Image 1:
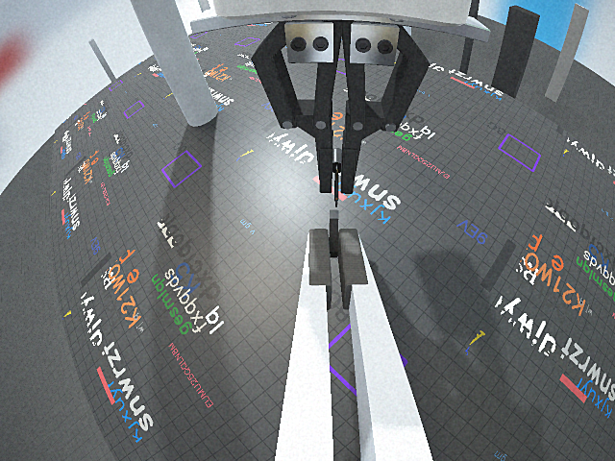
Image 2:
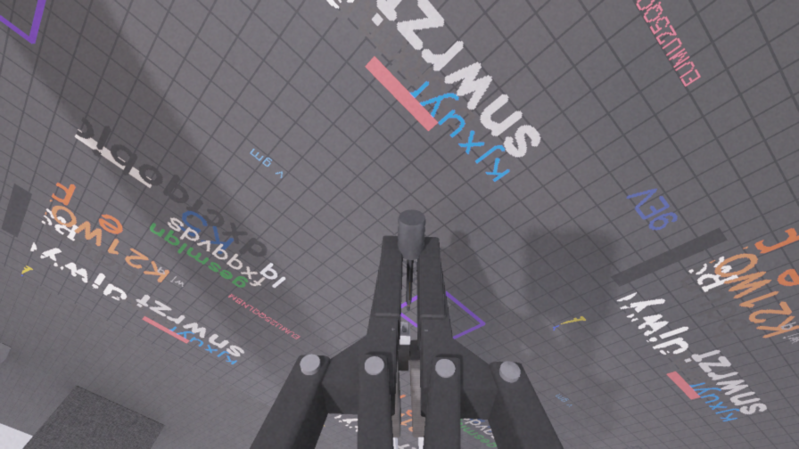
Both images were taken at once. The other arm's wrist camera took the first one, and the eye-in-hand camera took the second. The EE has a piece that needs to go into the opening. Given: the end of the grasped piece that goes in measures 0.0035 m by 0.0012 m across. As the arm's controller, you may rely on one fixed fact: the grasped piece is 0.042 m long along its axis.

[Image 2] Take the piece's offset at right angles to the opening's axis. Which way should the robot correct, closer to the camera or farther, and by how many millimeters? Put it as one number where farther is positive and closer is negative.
-3.6 mm
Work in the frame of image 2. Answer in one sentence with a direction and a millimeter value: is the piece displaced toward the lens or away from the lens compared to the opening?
It is displaced 3.6 mm away from the lens.
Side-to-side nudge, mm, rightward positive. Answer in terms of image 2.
-1.2 mm
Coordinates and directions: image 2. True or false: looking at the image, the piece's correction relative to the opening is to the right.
False
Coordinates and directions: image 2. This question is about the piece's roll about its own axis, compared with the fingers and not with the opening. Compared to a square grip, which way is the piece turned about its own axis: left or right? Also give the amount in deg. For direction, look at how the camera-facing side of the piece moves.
Unclear from this view: probably between 4.0° left and 28.0° right. A closer look or another angle would help.
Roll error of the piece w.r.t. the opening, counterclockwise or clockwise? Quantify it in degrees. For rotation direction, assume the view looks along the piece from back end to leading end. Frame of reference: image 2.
Unclear from this view: probably between 8.0° clockwise and 24.0° counterclockwise. A closer look or another angle would help.
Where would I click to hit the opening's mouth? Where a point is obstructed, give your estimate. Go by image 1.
[333, 213]
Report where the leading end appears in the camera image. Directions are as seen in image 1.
[336, 205]
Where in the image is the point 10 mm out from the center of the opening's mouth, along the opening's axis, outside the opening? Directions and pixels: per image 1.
[334, 198]
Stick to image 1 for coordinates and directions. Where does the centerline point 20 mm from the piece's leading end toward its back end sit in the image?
[336, 178]
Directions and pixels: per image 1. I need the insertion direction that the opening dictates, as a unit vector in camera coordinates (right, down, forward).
[-0.06, 0.86, -0.51]
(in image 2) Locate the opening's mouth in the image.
[404, 328]
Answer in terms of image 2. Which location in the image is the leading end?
[408, 307]
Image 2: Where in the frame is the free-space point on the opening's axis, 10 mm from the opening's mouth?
[405, 310]
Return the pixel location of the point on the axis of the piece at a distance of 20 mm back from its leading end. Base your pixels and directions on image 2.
[409, 269]
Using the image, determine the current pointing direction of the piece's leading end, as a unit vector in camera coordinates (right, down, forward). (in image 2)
[-0.01, 0.80, 0.60]
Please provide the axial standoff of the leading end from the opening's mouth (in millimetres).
7.8
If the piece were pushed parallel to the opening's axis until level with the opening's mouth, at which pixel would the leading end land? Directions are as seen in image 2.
[407, 320]
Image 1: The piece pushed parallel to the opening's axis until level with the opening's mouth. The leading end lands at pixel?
[336, 217]
